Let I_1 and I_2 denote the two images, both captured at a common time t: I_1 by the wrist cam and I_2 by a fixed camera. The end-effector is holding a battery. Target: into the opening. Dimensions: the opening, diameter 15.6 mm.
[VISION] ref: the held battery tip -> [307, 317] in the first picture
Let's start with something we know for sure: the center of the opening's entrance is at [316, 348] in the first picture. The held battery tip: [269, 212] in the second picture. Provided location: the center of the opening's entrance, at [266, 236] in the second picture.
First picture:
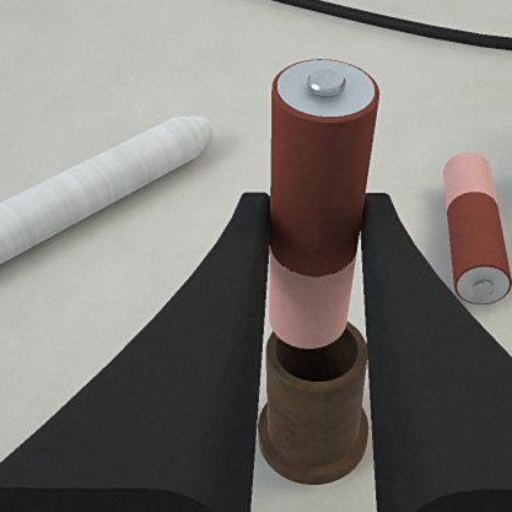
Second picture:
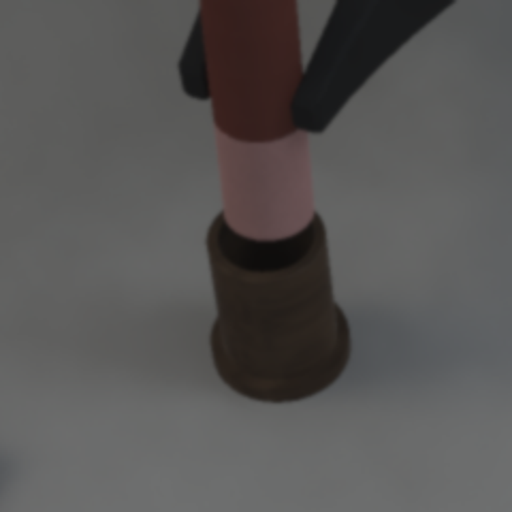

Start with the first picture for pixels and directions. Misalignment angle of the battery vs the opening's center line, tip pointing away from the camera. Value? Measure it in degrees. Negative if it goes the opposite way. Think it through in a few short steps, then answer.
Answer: If it were straight, the battery would be seen about 43° from end-on
It's seen about 37° from end-on
Its tail end leans 43 - 37 = 6° nearer to the camera, so its tip points further from the camera
Answer: 6
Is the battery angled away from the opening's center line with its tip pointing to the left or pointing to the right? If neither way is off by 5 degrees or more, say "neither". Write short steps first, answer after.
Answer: Tip at [307, 317]
50 mm back along its center line: [326, 87]
If it were straight, that would be at [315, 66]
The difference has a component of 11.1 px to the right
At about 7.46 px/mm, that's 11.1 / 7.46 = 1.5 mm
Its tail end leans asin(1.5 / 50) = 2° that way, so its tip points to the left
Answer: neither
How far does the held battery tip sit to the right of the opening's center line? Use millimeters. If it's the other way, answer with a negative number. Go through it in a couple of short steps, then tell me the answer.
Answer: Tip at [307, 317], opening at [316, 348]
Gap along the axis ≈ 7.5 mm
Pushed straight in, it lands at [307, 344]
Its miss has a component of 9.9 px to the left
Scale that way ≈ 5.3 px/mm
Offset = 9.9 / 5.3 = 1.9 mm
Answer: -1.9
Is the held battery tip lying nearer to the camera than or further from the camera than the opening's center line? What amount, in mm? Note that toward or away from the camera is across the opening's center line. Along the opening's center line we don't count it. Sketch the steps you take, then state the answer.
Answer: The first picture: tip at [307, 317], opening at [316, 348]
The second picture: tip at [269, 212], opening at [266, 236]
Let g be the gap along the axis, d the offset away from the first picture's camera, and s the offset to the right in the first picture
s ≈ -1.9 mm
In the first picture it looks 5.6 mm out along the axis: 0.65 g + 0.76 d + 0.01 s = 5.6
In the second picture it looks 3.7 mm out along the axis: 0.68 g - 0.62 d + 0.38 s = 3.7
Solving: g = 7.4 mm, d = 1.0 mm
Answer: further, 1.0 mm
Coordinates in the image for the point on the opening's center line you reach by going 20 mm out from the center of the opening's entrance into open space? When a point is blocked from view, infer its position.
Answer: [320, 271]
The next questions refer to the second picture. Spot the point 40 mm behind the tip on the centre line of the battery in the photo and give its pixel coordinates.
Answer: [248, 7]
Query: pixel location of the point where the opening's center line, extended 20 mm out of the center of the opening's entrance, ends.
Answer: [253, 149]
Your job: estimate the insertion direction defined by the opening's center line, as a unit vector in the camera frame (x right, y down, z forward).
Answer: [-0.01, 0.59, 0.81]
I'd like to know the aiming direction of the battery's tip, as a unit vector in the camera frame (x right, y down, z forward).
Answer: [-0.02, 0.67, 0.74]
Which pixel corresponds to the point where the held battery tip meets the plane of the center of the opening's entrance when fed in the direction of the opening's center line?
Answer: [273, 243]
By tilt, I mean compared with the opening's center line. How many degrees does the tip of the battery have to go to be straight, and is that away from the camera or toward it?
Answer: 6°, away from the camera
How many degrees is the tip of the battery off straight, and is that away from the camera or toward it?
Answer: 6°, toward the camera
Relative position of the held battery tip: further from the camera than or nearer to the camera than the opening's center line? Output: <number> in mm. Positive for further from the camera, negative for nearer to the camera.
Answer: -1.8
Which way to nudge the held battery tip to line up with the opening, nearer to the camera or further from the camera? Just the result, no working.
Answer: further
